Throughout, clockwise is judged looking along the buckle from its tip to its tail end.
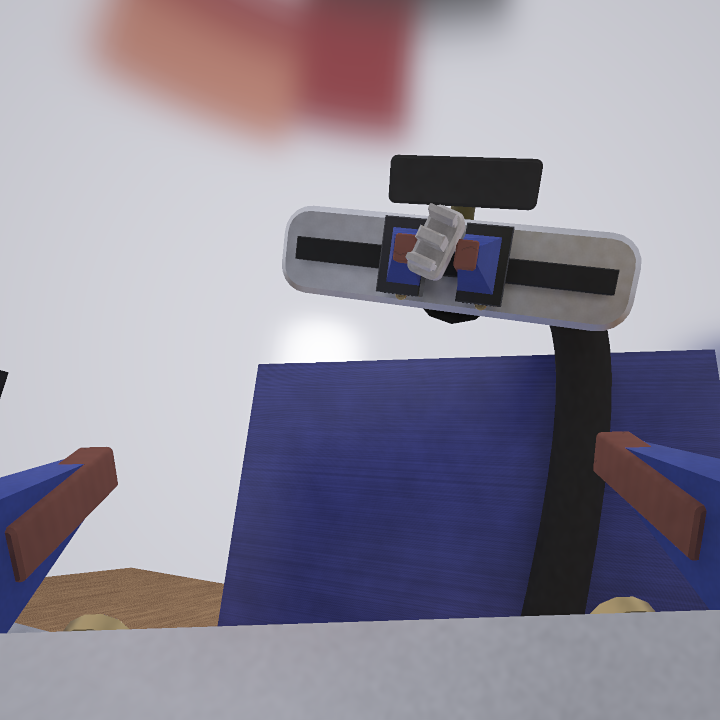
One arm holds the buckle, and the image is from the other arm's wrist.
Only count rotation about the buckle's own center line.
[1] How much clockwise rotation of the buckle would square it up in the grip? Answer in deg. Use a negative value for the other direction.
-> -17.8
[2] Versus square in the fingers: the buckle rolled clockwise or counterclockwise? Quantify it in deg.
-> Clockwise, 17.8°
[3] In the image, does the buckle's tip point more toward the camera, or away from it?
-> Toward
